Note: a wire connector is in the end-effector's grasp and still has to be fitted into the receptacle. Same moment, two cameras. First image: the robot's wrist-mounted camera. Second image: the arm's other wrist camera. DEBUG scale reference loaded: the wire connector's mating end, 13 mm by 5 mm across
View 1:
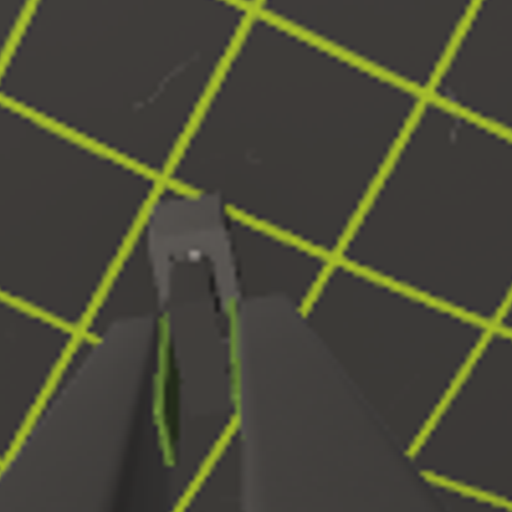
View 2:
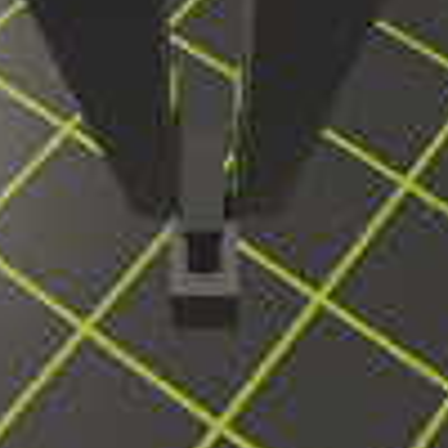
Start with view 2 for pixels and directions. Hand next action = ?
It's lined up and straight, so guide it straight in.
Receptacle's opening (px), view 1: (199, 297)
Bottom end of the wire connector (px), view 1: (199, 304)
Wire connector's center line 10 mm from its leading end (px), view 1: (200, 340)
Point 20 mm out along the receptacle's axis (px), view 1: (200, 371)
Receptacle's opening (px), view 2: (203, 239)
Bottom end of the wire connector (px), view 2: (203, 233)
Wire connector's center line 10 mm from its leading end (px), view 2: (203, 199)
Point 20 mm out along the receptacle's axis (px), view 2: (202, 171)
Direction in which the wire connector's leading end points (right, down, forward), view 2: [-0.02, 0.42, 0.91]
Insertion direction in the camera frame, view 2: [-0.01, 0.41, 0.91]
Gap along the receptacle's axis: 2 mm
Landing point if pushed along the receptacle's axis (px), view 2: (203, 239)
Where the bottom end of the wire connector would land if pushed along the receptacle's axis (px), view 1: (199, 297)
